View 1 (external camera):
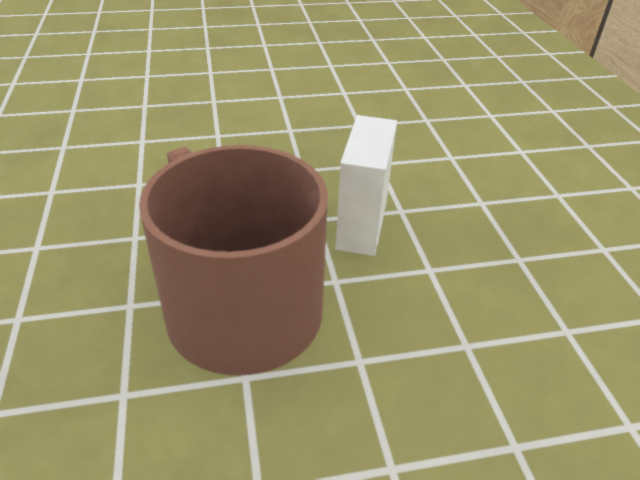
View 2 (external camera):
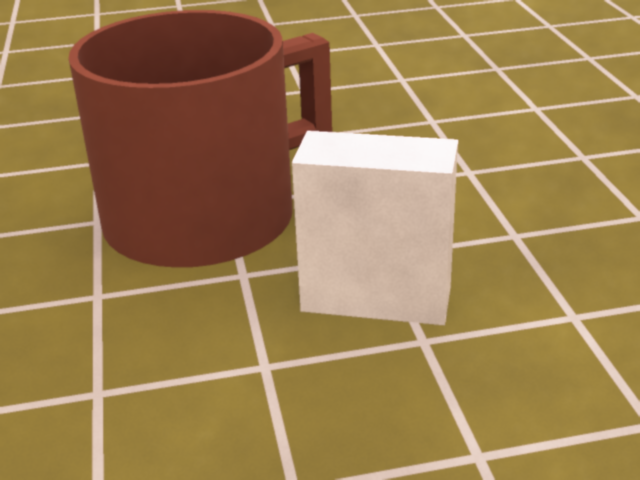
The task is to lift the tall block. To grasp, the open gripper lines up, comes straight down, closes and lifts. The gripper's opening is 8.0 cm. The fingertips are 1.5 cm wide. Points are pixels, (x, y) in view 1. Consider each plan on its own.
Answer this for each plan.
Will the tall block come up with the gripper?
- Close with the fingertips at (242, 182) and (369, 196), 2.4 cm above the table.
No.
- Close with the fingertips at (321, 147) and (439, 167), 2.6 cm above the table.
No.
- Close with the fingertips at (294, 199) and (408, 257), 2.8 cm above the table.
No.
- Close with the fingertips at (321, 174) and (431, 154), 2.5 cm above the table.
No.
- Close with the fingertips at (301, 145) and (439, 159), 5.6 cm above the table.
Yes.
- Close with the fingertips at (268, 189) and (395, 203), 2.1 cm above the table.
Yes.
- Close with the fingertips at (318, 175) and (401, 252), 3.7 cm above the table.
No.
